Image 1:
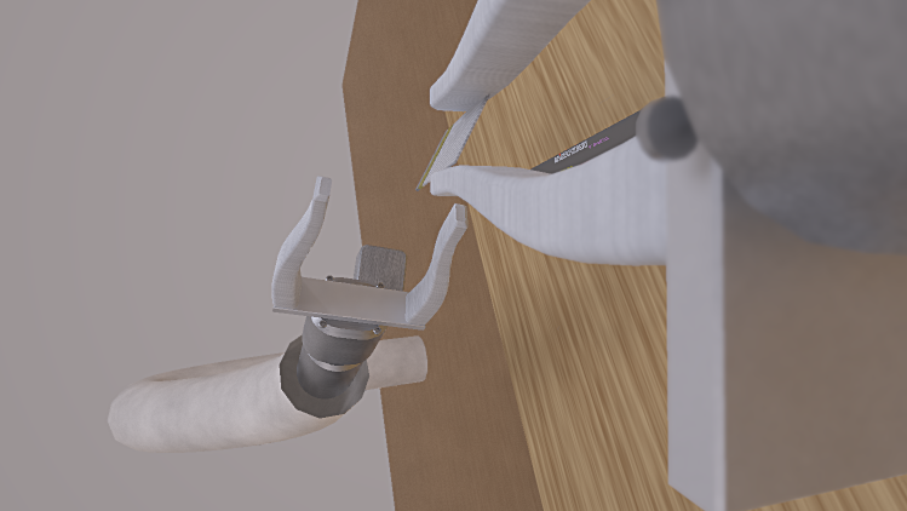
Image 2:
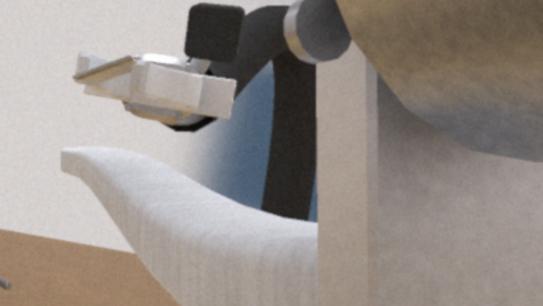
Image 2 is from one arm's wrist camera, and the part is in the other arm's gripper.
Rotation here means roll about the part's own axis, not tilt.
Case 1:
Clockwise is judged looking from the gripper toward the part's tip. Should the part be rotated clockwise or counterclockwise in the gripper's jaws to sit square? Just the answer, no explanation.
Counterclockwise
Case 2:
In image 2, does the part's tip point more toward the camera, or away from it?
Toward
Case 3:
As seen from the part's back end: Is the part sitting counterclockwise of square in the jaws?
No
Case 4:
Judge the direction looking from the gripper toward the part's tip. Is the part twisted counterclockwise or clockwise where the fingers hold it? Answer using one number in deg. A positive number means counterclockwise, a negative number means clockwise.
-29
